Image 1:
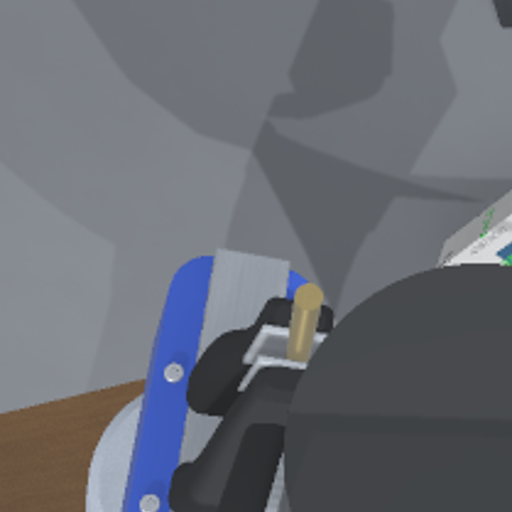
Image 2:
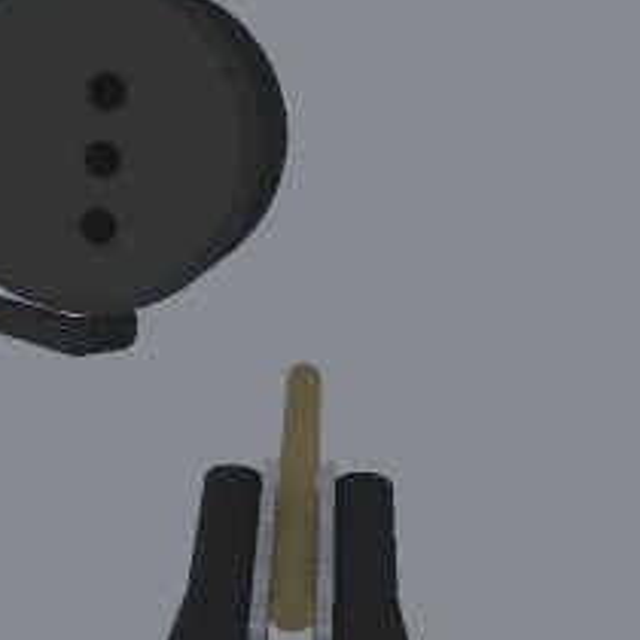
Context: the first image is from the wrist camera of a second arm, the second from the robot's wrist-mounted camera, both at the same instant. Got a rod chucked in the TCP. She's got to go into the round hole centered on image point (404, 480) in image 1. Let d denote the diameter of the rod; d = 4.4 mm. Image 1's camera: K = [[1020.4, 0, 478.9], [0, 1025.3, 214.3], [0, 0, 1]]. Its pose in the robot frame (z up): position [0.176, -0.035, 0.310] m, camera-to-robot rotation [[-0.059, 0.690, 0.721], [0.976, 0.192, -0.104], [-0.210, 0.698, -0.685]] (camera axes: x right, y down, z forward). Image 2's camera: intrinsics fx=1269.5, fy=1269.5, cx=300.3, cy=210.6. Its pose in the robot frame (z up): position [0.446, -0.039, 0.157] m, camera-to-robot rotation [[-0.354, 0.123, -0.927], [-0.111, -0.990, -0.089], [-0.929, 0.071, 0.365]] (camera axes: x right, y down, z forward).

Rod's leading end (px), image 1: (308, 296)
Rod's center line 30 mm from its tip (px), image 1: (298, 349)
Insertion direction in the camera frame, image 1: [0.01, -0.50, -0.86]
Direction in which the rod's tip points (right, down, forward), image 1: [0.21, -0.39, -0.90]
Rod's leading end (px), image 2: (304, 379)
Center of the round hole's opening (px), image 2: (98, 227)
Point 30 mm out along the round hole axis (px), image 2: (18, 260)
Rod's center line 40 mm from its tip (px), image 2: (294, 561)
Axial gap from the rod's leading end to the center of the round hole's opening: 1 mm
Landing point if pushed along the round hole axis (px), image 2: (304, 377)
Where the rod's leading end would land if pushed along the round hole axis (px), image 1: (308, 294)
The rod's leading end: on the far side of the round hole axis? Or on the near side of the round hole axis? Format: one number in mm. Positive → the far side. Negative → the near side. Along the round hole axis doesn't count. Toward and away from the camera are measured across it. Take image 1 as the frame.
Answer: 32
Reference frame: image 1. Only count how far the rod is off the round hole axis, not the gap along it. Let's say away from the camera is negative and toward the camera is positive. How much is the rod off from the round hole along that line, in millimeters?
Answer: -32 mm
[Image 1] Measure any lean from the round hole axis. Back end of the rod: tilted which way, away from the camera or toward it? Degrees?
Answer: Away from the camera, 10.0°
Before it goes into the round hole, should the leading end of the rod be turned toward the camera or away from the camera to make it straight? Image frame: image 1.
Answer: away
